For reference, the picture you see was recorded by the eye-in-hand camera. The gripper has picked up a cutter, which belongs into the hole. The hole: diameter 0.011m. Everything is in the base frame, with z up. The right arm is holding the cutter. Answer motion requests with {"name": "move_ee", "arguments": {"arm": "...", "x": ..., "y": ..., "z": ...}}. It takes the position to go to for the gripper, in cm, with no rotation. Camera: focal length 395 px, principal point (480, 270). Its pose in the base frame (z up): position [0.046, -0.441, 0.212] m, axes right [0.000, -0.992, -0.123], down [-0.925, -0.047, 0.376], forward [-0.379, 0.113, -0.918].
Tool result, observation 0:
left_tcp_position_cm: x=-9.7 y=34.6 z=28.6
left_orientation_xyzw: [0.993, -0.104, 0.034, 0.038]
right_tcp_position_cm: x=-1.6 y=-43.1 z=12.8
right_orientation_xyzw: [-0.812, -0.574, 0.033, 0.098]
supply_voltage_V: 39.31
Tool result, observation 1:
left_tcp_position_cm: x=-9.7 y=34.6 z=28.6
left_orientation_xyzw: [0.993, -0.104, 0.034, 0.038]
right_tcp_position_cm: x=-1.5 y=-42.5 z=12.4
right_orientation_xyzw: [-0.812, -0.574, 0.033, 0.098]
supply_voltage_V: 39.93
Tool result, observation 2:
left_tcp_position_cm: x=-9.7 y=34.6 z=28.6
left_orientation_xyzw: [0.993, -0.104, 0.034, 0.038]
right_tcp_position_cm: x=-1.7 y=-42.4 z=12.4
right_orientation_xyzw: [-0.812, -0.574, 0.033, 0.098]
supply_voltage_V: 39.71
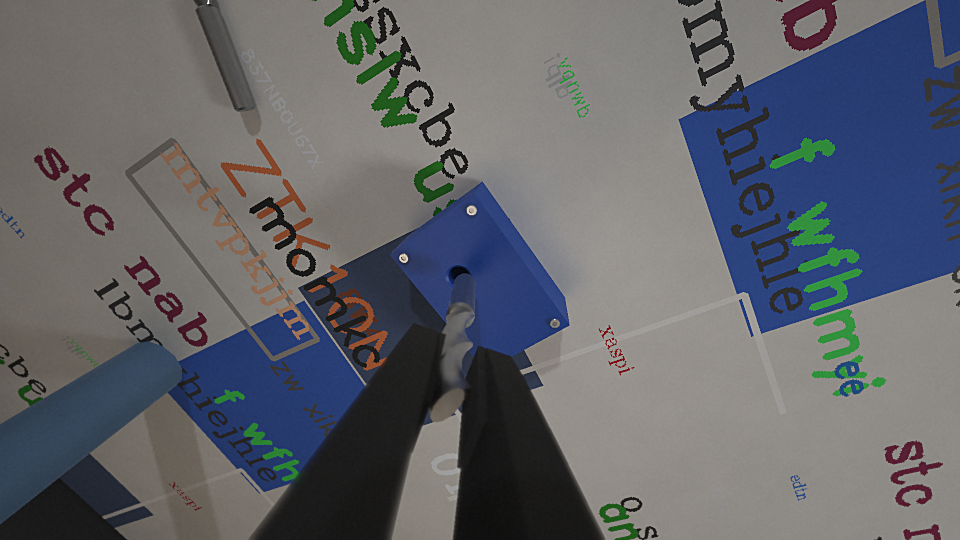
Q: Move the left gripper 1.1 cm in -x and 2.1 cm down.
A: {"name": "move_ee", "arguments": {"arm": "left", "x": -10.8, "y": 34.6, "z": 26.5}}
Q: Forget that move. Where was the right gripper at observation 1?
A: x=-1.5 y=-42.5 z=12.4
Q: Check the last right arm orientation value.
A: [-0.812, -0.574, 0.033, 0.098]
